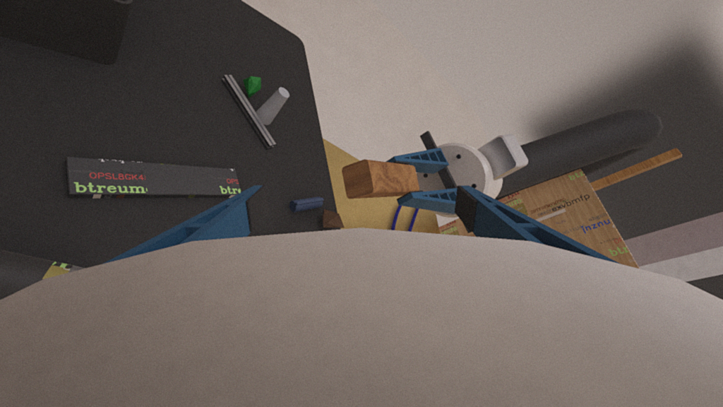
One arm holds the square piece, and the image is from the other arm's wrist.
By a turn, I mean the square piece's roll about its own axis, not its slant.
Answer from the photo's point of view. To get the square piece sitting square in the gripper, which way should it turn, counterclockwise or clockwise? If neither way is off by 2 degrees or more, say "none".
Counterclockwise
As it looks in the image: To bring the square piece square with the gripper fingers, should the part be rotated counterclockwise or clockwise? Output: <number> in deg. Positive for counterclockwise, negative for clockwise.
14
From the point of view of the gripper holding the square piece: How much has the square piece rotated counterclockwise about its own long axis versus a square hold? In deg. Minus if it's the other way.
14
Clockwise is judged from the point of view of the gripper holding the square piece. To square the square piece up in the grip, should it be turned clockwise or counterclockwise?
Clockwise
